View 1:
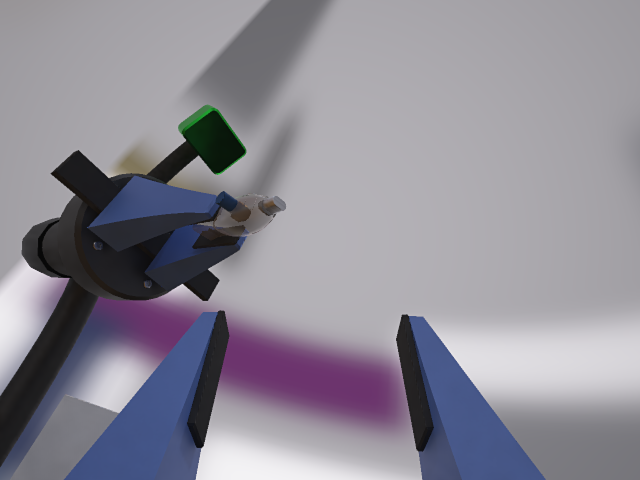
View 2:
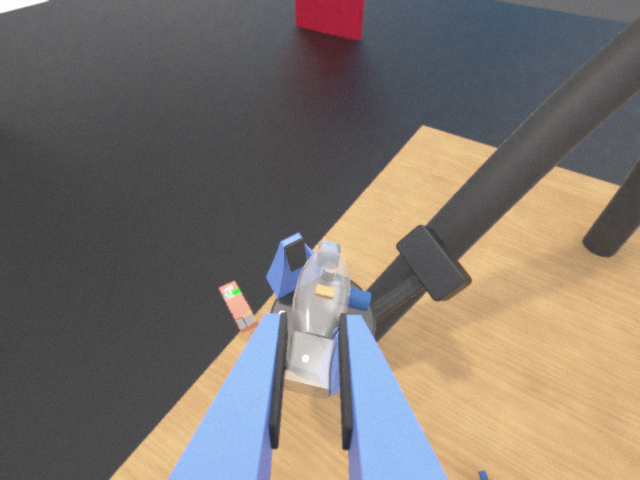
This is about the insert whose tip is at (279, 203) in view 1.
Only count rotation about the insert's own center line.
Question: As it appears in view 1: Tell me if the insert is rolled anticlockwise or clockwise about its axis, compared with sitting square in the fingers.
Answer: Anticlockwise

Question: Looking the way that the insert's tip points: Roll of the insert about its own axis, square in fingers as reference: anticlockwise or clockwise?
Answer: Clockwise
